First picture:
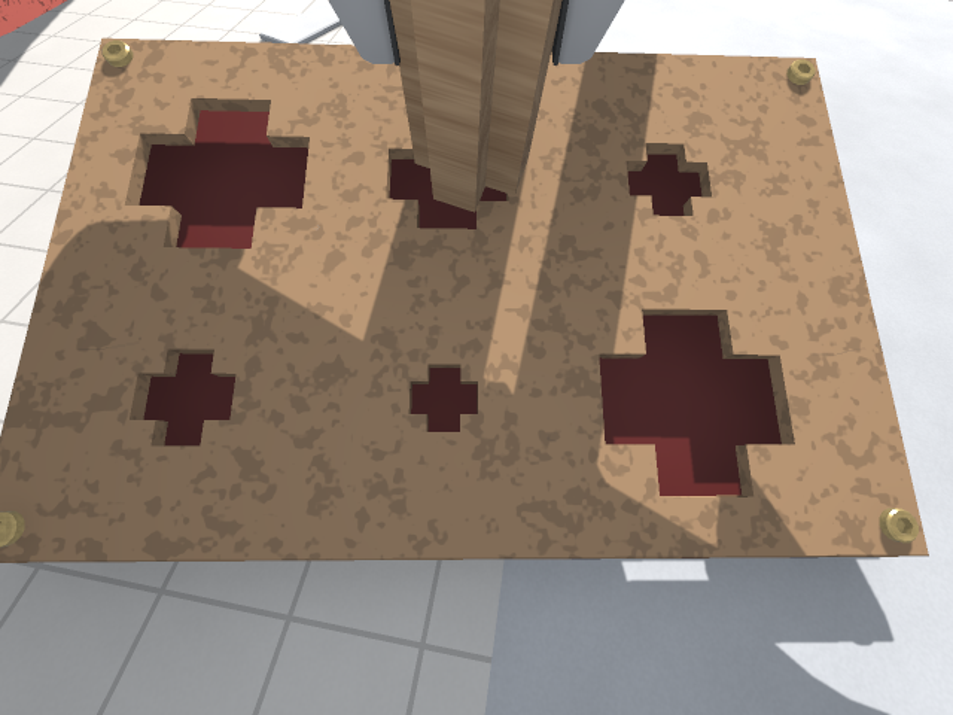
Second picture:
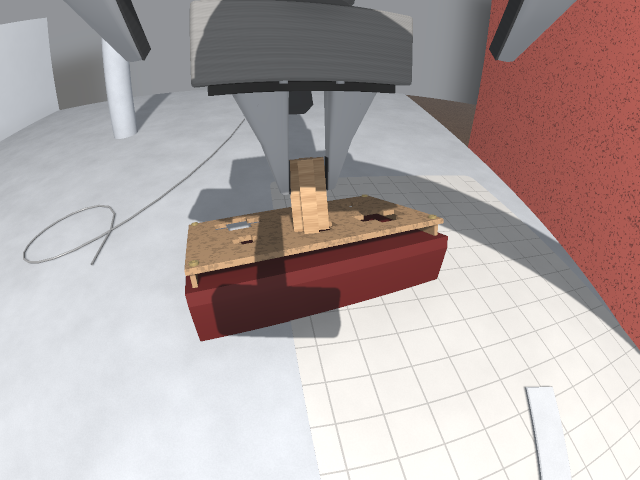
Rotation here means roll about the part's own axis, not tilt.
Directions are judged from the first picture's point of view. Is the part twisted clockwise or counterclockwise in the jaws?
Clockwise
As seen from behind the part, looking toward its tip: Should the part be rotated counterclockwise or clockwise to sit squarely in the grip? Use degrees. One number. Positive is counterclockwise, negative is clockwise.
19.0
